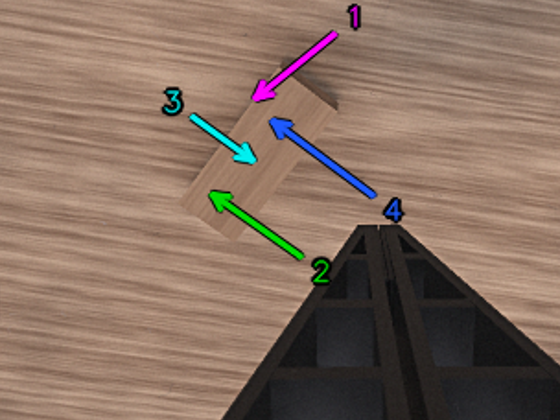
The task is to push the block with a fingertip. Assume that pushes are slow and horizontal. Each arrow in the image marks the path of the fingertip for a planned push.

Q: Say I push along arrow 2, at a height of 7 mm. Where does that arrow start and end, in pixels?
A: From (300, 256) to (212, 194)

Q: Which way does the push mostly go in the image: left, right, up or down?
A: left

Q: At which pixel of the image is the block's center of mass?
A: (258, 151)

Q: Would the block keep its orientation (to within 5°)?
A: No
